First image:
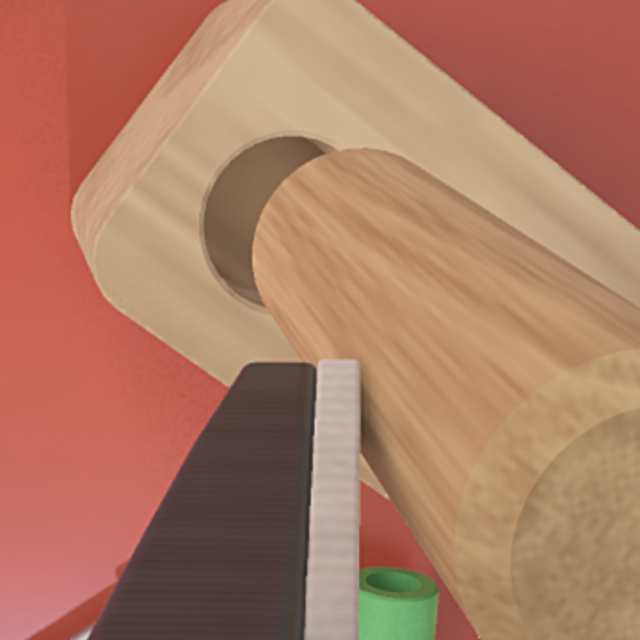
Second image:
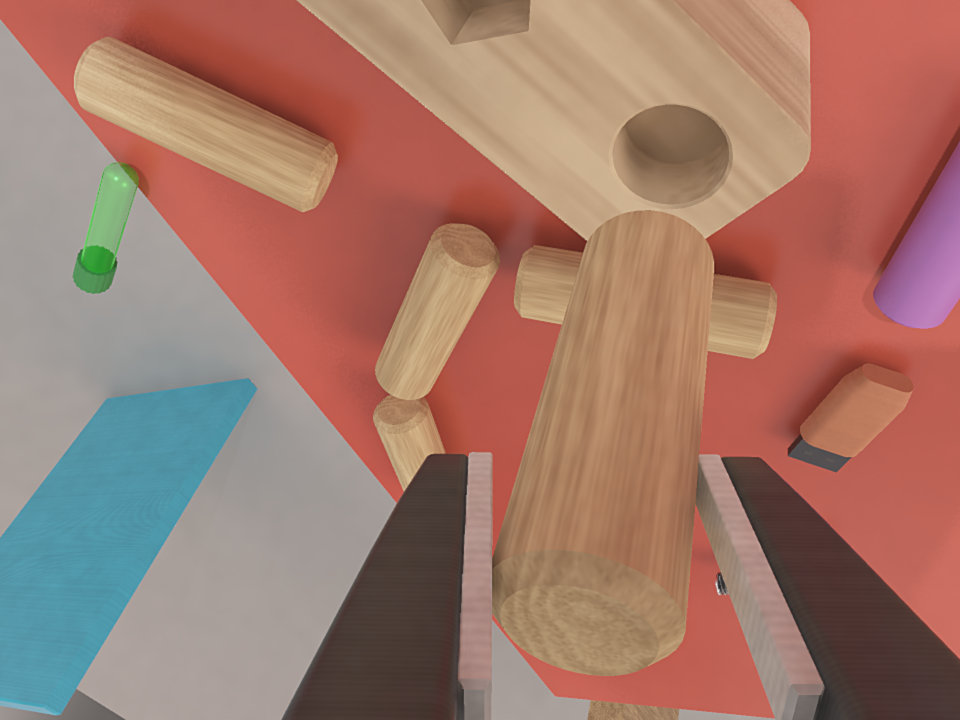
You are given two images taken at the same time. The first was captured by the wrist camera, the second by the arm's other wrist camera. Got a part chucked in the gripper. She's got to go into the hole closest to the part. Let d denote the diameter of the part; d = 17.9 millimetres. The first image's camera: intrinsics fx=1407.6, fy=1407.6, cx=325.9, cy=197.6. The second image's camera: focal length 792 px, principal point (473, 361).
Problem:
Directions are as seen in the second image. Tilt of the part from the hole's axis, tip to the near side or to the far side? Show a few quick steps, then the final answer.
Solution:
Tip at (648, 259)
50 mm back along its center line: (593, 550)
If it were straight, that would be at (584, 576)
The difference has a component of 25.6 px to the near side
At about 5.08 px/mm, that's 25.6 / 5.08 = 5.0 mm
Its tail end leans asin(5.0 / 50) = 6° that way, so its tip points to the far side
Final answer: Far side
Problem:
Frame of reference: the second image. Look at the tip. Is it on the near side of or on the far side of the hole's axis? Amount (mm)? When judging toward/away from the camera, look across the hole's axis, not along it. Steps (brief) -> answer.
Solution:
The second image: tip at (648, 259), hole at (669, 158)
The first image: tip at (351, 246), hole at (292, 224)
Let g be the gap along the axis, d the offset away from the second image's camera, and s the offset to the right in the second image
s ≈ -0.1 mm
In the second image it looks 13.8 mm out along the axis: 0.54 g + 0.84 d = 13.8
In the first image it looks 5.3 mm out along the axis: 0.24 g - 0.5 d - 0.83 s = 5.3
Solving: g = 23.9 mm, d = 1.0 mm
Final answer: 1.0 mm to the far side
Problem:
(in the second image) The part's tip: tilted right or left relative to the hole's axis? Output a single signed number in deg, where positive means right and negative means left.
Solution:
0
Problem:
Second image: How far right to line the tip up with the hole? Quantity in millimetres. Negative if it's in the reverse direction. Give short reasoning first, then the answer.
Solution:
Tip at (648, 259), hole at (669, 158)
Gap along the axis ≈ 24.0 mm
Pushed straight in, it lands at (667, 164)
Its miss has a component of 0.8 px left
Scale that way ≈ 6.4 px/mm
Offset = 0.8 / 6.4 = 0.1 mm
Final answer: 0.1
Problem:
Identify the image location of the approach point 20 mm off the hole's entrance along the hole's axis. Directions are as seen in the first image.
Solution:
(338, 251)
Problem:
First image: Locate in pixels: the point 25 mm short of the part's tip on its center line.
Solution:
(436, 331)
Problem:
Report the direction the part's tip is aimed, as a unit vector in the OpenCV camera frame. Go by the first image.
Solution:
[-0.22, -0.20, 0.95]
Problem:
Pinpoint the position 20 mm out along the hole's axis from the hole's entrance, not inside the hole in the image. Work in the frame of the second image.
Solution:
(653, 236)
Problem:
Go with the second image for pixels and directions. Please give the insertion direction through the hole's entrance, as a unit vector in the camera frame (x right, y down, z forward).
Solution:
[0.27, -0.71, 0.65]
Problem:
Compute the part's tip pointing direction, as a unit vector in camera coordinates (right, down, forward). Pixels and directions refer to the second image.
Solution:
[0.26, -0.64, 0.72]
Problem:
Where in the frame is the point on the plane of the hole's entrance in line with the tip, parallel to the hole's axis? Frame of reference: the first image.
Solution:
(293, 214)
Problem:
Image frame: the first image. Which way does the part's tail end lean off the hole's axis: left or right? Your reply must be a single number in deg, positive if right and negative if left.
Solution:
0
